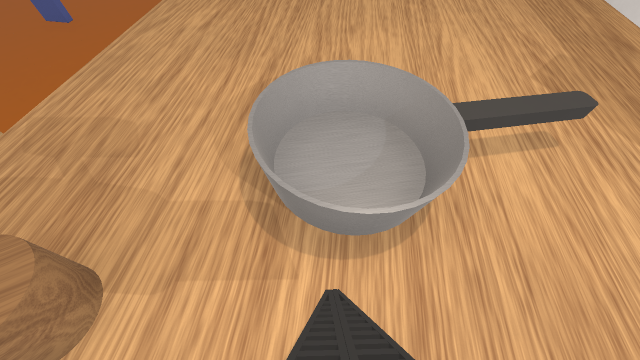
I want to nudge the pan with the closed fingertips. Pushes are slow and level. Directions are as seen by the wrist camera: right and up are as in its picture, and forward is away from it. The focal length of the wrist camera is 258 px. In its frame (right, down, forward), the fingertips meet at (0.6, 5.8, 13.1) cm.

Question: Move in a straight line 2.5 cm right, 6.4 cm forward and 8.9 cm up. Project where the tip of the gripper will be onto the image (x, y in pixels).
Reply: (361, 138)

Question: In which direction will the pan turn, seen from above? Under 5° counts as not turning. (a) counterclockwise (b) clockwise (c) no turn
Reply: c

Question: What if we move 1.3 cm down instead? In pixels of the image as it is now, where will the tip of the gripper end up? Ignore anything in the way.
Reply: (332, 321)

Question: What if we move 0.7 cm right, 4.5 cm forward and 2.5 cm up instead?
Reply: (338, 228)

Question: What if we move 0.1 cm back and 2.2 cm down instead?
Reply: (332, 339)

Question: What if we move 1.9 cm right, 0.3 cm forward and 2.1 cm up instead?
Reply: (368, 250)

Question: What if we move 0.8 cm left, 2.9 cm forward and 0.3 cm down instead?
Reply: (317, 279)

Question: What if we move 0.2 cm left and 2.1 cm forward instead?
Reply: (326, 278)

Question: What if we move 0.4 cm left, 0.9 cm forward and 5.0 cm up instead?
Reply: (325, 195)
